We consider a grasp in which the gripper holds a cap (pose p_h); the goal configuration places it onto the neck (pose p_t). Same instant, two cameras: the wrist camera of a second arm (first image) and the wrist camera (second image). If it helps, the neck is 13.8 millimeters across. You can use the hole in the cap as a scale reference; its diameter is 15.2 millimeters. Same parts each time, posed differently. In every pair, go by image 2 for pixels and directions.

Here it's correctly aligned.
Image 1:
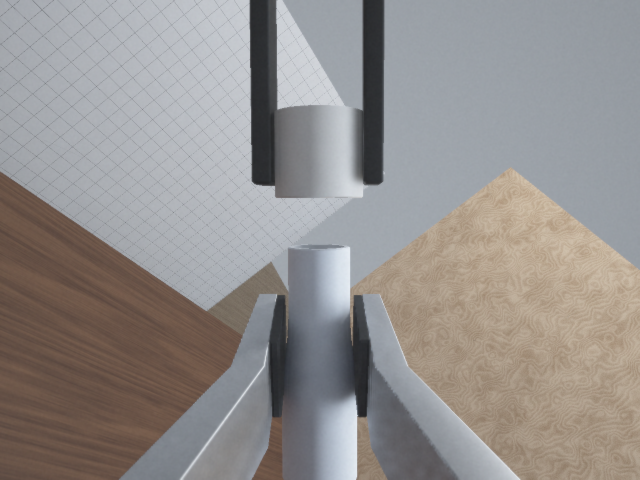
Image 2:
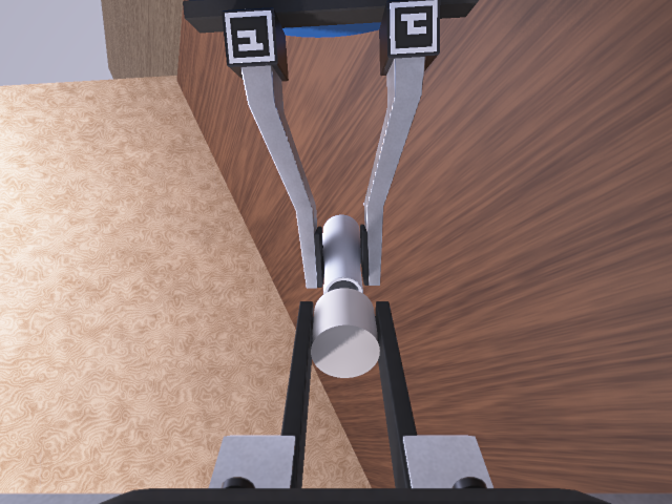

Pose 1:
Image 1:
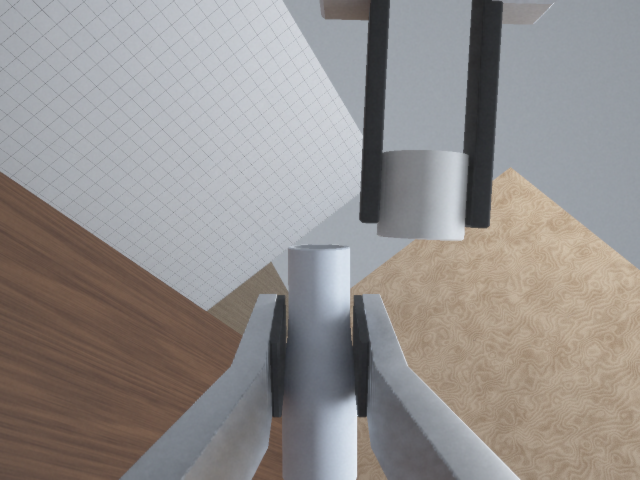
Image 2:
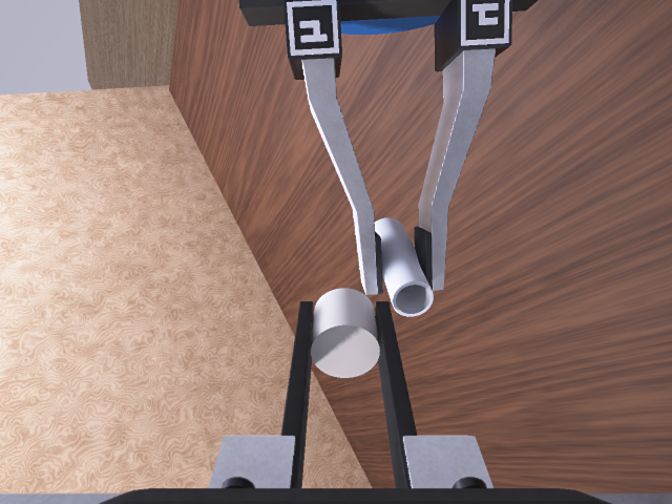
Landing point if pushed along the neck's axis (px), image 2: (343, 309)

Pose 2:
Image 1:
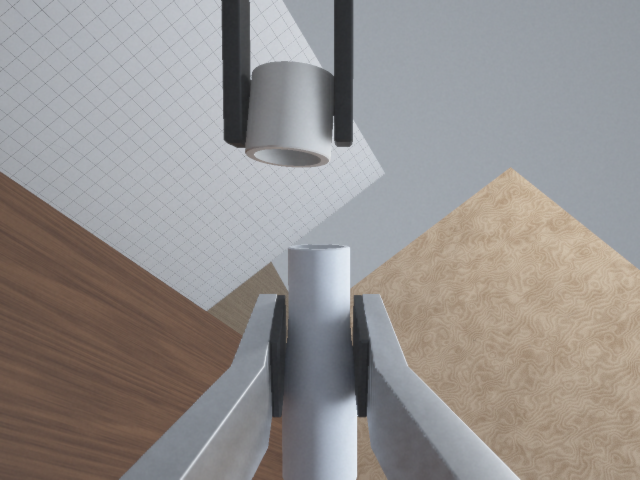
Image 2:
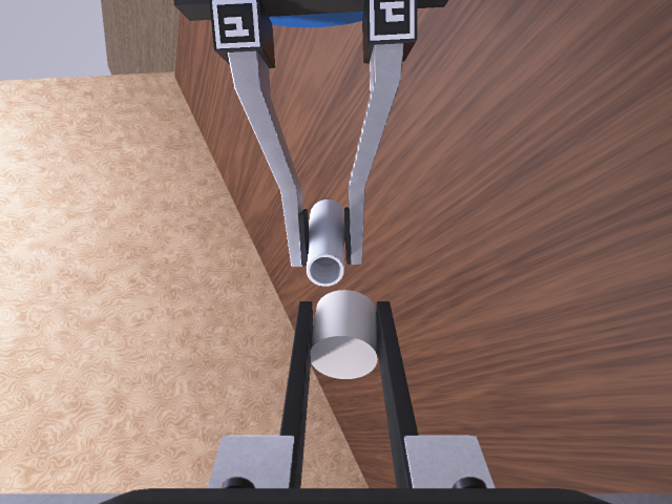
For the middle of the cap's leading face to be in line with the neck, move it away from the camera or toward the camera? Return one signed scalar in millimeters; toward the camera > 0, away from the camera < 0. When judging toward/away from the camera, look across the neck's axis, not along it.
+4
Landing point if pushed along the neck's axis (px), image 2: (345, 279)

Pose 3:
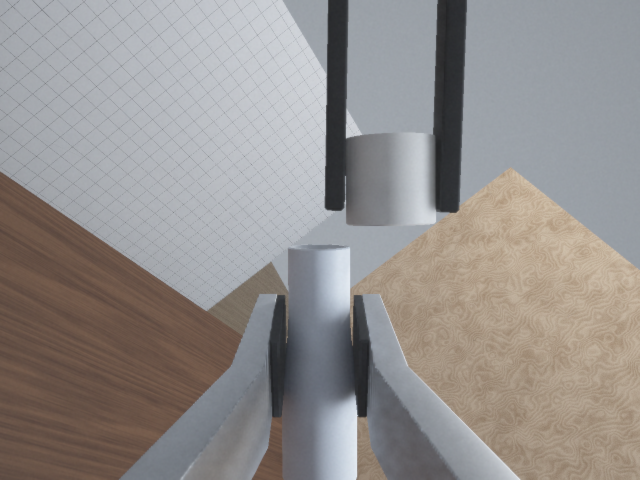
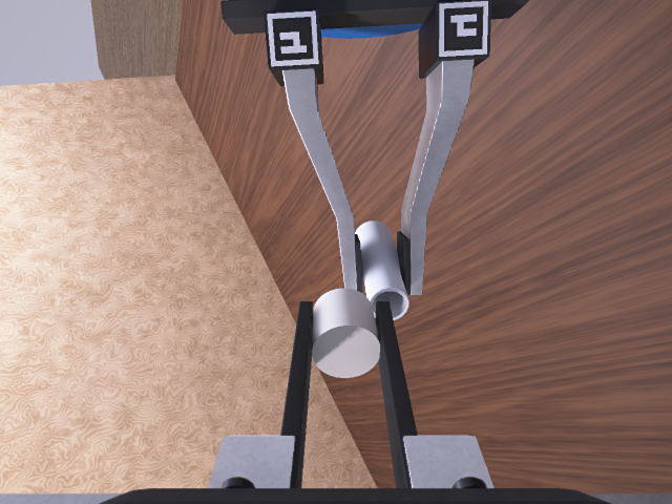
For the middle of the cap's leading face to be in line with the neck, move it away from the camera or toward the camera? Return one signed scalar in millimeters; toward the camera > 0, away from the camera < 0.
-3
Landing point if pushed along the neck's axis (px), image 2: (342, 303)

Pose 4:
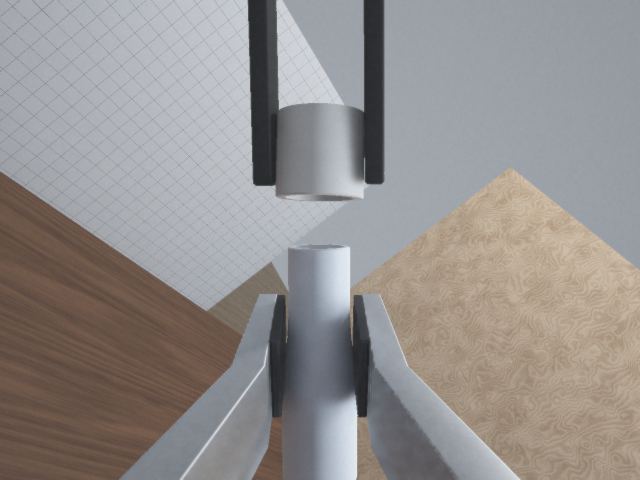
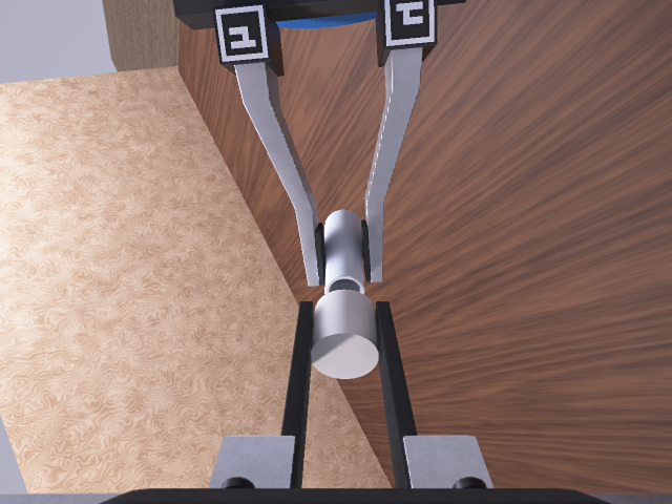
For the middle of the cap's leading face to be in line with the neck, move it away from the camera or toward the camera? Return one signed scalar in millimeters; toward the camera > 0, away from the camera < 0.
0
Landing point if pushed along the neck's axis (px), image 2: (344, 292)

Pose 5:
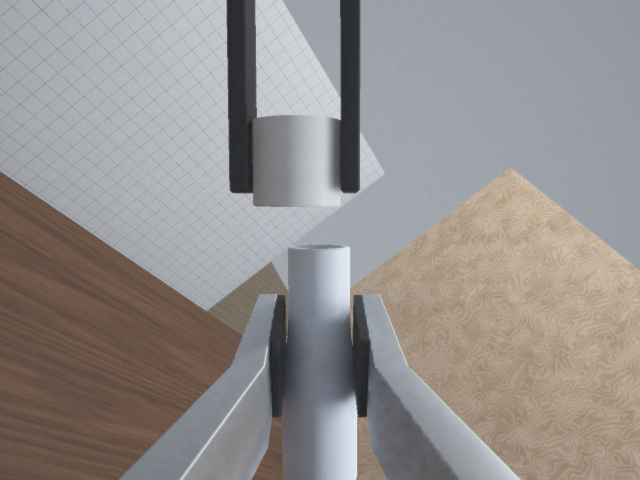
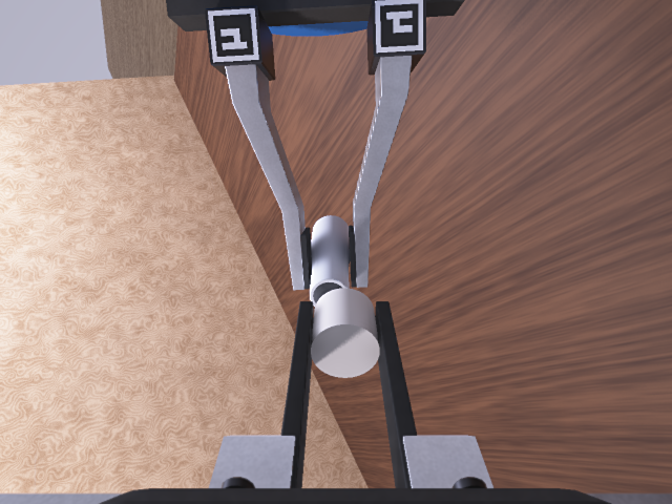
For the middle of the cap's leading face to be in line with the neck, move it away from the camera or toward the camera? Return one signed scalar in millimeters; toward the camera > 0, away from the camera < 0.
0
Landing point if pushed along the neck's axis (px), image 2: (343, 297)
